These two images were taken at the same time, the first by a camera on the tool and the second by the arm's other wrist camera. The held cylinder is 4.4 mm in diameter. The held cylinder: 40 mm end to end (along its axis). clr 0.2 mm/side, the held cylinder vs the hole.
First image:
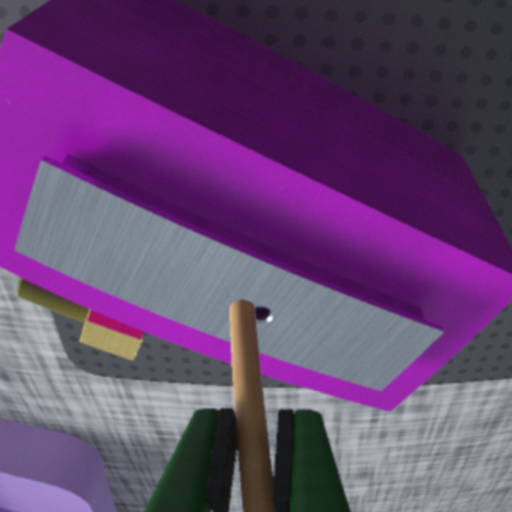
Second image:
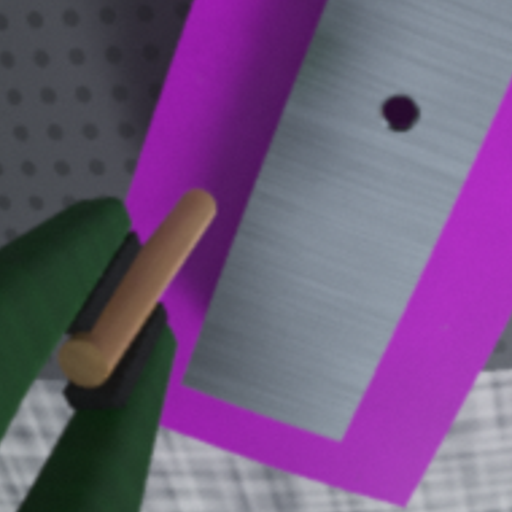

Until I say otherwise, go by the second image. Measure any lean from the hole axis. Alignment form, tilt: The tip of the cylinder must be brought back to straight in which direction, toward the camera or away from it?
The tip must be brought back 5° toward the camera.
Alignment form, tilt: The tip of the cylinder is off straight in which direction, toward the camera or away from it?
The tip is off straight by 5° away from the camera.
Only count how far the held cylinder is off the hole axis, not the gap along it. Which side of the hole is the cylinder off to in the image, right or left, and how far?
Left, 21.3 mm
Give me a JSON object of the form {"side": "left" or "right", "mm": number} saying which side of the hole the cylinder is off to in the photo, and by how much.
{"side": "left", "mm": 21.3}
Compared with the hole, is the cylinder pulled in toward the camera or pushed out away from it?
Pushed out
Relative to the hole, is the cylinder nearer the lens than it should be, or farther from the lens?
Farther
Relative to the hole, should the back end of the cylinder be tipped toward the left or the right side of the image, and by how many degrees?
Toward the right side, 3 degrees
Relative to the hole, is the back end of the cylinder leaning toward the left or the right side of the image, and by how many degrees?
Toward the left side, 3 degrees
